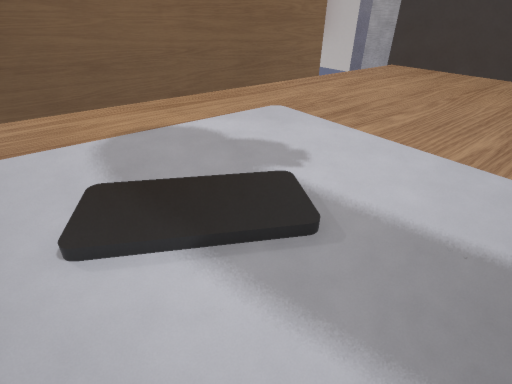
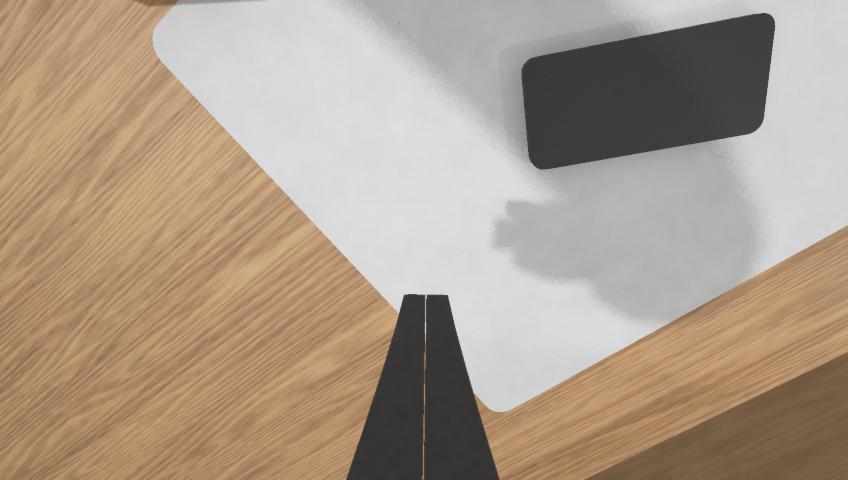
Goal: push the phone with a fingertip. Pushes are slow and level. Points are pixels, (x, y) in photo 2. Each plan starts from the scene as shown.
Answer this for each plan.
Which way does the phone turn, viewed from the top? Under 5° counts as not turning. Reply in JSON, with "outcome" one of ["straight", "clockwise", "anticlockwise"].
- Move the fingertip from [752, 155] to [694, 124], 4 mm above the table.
{"outcome": "anticlockwise"}
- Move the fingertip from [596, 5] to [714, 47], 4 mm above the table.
{"outcome": "clockwise"}
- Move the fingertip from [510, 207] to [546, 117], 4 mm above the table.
{"outcome": "clockwise"}
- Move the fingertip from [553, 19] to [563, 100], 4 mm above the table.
{"outcome": "anticlockwise"}
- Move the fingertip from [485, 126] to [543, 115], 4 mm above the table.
{"outcome": "straight"}
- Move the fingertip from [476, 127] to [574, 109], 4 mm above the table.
{"outcome": "straight"}
